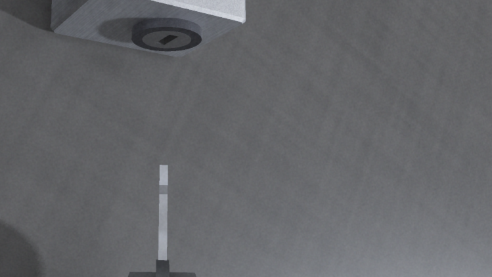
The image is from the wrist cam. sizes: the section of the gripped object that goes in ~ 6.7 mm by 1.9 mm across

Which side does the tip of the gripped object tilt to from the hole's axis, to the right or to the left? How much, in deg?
Right, 0.2°
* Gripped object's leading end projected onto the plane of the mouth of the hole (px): (164, 28)
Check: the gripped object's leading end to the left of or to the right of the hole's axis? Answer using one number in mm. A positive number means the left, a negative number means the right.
0.5
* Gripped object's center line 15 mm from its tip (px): (162, 229)
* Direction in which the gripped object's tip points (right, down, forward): [0.01, -0.98, 0.21]
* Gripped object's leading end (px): (163, 165)
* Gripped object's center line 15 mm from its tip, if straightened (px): (163, 229)
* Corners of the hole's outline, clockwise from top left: (155, 43), (169, 34), (178, 36), (164, 44)
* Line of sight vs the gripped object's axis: 80.6°
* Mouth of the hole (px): (166, 39)
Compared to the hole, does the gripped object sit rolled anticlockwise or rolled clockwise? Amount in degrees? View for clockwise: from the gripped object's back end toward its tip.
Anticlockwise, 29.2°
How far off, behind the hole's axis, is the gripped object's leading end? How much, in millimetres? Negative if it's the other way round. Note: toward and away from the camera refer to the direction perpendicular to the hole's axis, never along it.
-7.9
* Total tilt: 0.3°
